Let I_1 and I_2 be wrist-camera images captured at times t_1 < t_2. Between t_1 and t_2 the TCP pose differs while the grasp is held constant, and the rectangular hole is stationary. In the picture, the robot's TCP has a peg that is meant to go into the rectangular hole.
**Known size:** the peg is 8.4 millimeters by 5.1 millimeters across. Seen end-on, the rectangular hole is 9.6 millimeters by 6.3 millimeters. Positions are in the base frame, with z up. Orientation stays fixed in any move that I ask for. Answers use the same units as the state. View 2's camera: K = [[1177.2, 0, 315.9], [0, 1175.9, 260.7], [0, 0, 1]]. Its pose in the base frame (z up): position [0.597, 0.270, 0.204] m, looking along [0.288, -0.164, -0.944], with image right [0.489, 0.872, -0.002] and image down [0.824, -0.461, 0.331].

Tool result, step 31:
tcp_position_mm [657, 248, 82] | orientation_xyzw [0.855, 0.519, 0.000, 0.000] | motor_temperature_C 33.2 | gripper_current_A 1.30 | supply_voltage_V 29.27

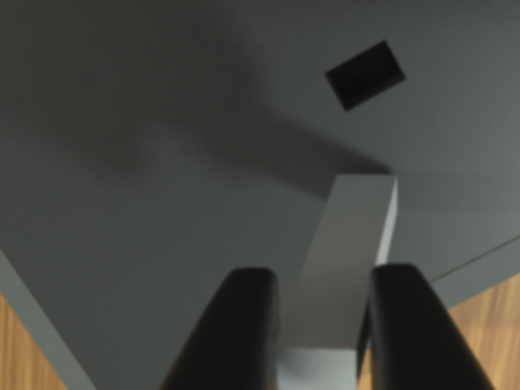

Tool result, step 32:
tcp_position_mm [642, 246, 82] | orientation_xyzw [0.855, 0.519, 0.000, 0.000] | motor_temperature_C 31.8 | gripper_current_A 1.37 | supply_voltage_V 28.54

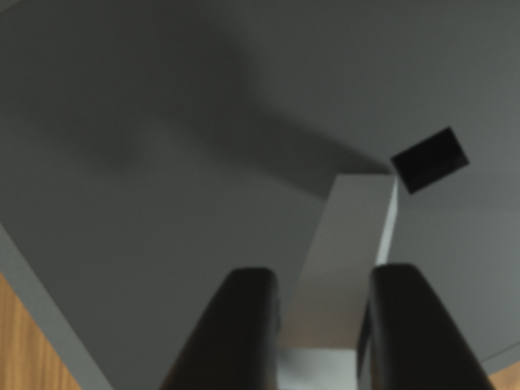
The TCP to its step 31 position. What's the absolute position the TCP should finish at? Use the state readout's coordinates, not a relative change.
[657, 248, 82]
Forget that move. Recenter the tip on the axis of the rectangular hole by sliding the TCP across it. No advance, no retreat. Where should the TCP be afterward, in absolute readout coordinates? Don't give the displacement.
[643, 256, 82]
